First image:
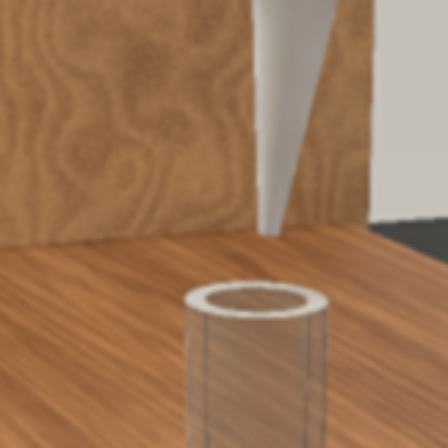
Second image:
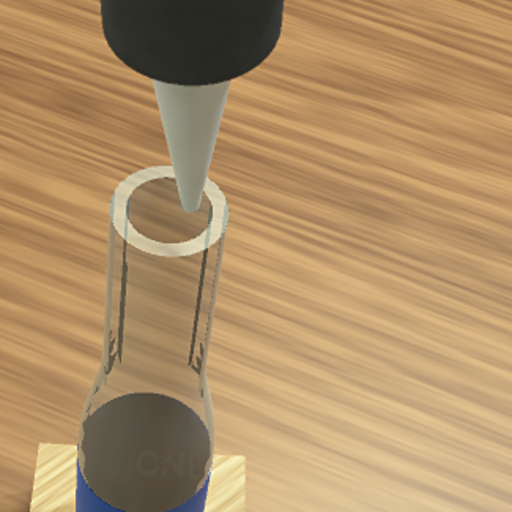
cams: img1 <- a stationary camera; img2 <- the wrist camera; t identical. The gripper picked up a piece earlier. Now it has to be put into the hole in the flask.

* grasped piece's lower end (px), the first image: (268, 233)
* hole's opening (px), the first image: (256, 299)
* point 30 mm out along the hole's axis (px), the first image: (256, 15)
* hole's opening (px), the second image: (169, 209)
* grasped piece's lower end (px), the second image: (190, 205)
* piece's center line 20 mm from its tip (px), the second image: (191, 102)
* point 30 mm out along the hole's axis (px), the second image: (186, 40)
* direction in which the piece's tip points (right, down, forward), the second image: [-0.03, 0.64, 0.77]
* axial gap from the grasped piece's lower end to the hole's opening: 6.3 mm
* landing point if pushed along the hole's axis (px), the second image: (187, 237)
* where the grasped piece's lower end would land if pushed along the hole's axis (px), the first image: (268, 289)

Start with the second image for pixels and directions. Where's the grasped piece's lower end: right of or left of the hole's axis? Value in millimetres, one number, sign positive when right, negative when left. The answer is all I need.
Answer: 2.7

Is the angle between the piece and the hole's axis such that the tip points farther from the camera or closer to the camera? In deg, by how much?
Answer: 5.1° farther

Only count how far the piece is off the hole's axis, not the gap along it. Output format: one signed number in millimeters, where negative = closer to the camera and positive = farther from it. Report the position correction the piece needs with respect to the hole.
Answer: 4.4

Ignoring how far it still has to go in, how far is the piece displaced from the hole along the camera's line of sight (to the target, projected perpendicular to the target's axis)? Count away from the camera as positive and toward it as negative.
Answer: -4.4 mm

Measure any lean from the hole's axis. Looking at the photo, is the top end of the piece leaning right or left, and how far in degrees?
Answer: Left, 3.8°
